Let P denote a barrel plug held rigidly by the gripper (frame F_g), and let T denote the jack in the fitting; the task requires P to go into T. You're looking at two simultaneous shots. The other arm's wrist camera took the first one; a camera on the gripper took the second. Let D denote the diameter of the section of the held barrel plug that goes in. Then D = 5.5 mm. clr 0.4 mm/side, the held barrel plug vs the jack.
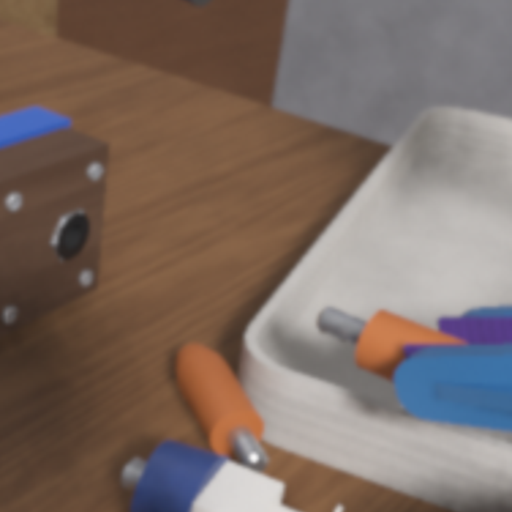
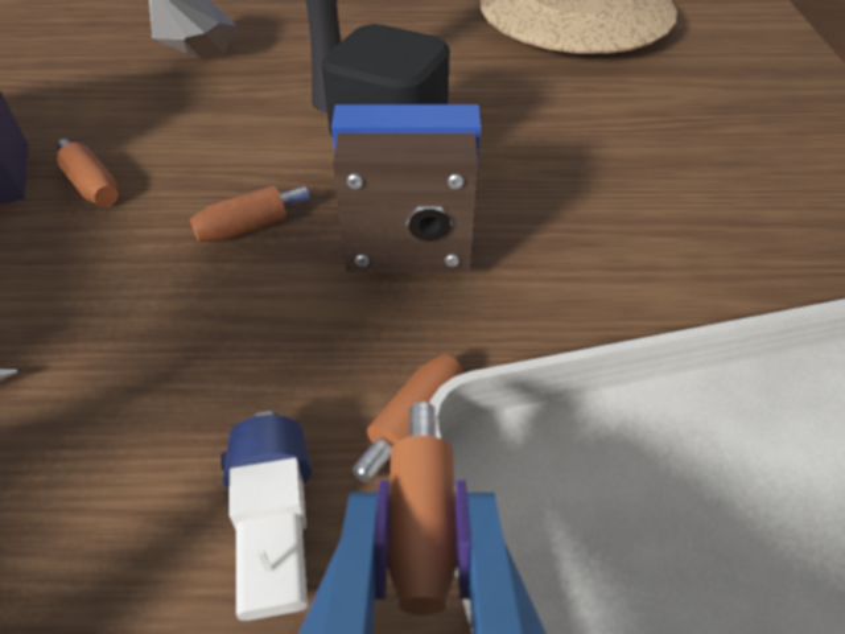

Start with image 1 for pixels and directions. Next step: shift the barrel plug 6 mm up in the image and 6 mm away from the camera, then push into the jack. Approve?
No. That move goes the wrong way. Move the barrel plug 6 mm down in the image and 6 mm away from the camera. Then slide it straight in.
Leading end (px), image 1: [321, 317]
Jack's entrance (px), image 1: [73, 236]
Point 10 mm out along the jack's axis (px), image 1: [104, 251]
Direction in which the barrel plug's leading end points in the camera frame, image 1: [-0.75, -0.35, 0.56]
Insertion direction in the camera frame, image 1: [-0.75, -0.37, 0.55]
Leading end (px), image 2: [422, 406]
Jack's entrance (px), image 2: [429, 225]
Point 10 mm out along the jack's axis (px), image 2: [429, 249]
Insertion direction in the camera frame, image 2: [0.00, -0.74, 0.67]
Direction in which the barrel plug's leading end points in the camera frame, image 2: [0.00, -0.72, 0.69]
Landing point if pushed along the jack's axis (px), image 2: [422, 200]
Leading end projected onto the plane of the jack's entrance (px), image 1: [69, 204]
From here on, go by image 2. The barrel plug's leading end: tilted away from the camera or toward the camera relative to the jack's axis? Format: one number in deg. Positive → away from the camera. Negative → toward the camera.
2
